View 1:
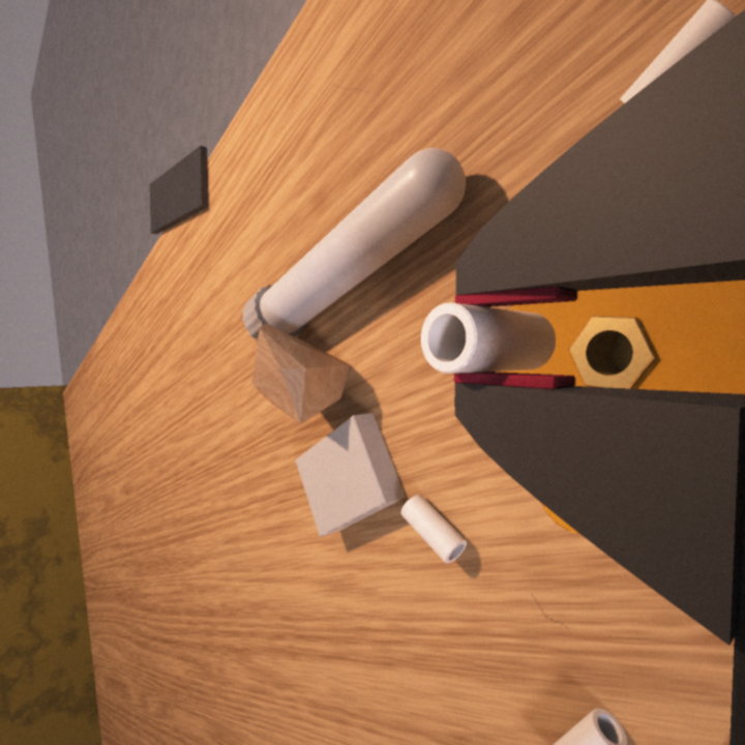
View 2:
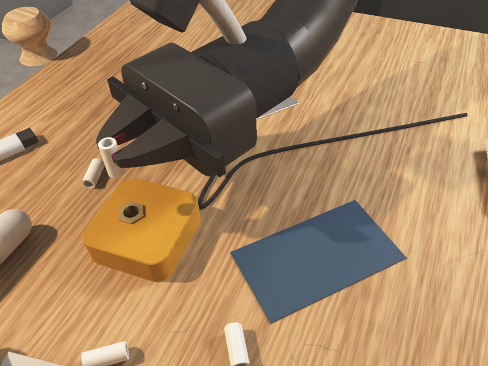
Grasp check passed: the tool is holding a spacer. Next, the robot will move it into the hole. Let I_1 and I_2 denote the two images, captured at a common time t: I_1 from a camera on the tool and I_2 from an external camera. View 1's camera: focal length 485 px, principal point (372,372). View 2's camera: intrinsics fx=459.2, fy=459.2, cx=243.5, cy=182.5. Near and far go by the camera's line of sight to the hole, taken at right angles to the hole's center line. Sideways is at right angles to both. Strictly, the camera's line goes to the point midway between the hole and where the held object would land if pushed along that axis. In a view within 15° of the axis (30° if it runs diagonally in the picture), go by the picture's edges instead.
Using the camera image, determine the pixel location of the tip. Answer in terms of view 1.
(528,341)

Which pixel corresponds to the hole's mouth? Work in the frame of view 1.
(608,352)

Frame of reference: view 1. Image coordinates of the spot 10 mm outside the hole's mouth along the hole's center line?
(592,352)

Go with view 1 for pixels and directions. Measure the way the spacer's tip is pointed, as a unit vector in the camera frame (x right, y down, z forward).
[0.73, -0.02, 0.68]

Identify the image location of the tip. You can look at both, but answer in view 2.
(116,172)

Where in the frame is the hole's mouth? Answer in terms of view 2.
(131,211)

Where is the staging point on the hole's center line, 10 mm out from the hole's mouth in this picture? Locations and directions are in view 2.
(128,202)

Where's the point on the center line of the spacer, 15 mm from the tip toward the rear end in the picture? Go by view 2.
(111,155)

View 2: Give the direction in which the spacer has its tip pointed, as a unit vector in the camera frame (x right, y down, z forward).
[0.04, 0.69, 0.72]

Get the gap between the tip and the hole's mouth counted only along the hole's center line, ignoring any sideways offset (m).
0.040

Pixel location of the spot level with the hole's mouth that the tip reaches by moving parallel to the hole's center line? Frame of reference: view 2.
(129,210)

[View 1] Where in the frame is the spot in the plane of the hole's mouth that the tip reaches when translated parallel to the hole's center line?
(608,343)

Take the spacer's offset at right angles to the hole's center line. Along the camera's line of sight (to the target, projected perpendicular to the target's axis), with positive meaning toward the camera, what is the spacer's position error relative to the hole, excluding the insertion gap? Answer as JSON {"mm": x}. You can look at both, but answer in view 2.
{"mm": -2}

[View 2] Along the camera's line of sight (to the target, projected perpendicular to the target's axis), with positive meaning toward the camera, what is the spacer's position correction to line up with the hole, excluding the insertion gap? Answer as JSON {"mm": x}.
{"mm": 2}

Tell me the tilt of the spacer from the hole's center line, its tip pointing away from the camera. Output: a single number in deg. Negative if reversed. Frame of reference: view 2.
0

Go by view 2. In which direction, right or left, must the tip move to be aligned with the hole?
right

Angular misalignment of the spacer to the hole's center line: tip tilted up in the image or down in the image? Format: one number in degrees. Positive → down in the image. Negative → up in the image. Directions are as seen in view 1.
0
